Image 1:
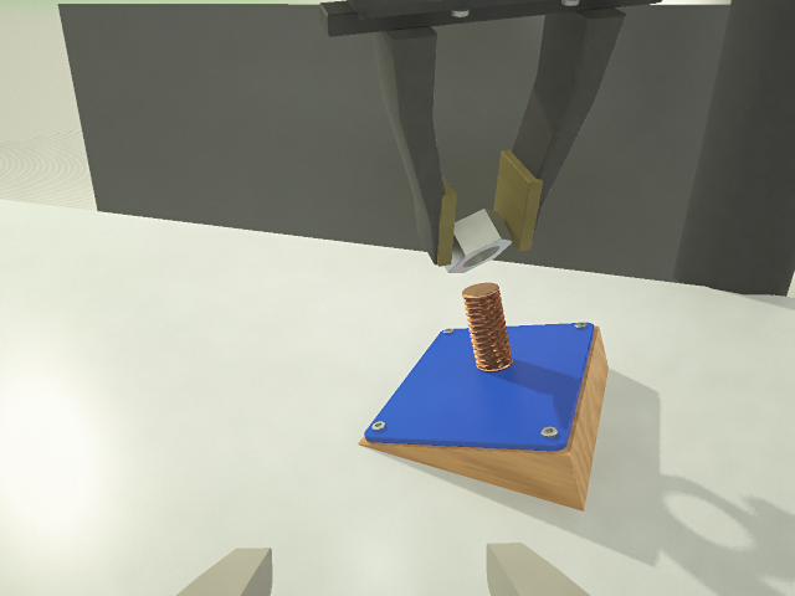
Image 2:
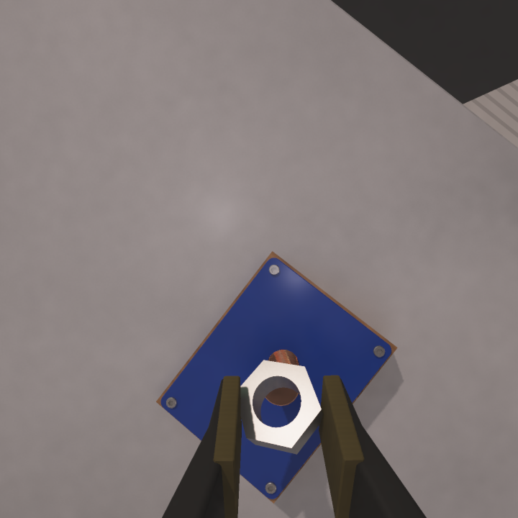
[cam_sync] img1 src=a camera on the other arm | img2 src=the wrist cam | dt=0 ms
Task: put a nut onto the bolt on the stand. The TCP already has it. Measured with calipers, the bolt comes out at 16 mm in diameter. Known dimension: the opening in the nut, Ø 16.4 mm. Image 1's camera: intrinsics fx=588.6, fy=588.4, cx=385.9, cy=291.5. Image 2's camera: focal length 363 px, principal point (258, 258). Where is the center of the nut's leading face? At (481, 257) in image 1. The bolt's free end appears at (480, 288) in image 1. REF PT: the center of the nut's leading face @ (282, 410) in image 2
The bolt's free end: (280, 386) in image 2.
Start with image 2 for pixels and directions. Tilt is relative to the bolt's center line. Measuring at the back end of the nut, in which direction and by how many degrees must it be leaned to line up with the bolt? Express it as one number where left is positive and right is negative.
-11°
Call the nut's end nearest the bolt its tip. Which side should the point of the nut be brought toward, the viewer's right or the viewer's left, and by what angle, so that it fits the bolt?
The viewer's left, 11°
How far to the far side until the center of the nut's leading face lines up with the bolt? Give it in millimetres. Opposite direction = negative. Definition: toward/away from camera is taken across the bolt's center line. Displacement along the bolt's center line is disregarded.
-3.9
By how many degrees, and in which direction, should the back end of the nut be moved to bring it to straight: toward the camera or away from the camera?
32°, away from the camera
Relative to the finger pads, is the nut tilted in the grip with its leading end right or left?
right
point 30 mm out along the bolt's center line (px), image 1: (466, 218)
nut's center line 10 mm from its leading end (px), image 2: (278, 403)
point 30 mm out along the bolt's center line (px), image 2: (275, 415)
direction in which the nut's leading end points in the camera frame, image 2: [0.21, 0.57, 0.79]
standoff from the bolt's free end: 14.2 mm
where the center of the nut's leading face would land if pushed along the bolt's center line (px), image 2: (284, 397)
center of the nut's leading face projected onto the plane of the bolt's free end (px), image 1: (487, 290)
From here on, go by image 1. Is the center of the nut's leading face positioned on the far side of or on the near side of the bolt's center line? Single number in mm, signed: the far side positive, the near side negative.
-3.4
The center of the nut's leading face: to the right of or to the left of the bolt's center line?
right
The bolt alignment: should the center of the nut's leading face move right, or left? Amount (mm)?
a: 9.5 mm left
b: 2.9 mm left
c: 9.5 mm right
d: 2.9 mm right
b
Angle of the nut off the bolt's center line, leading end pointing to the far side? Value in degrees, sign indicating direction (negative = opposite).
-29
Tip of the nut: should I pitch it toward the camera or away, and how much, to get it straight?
Away, 29°
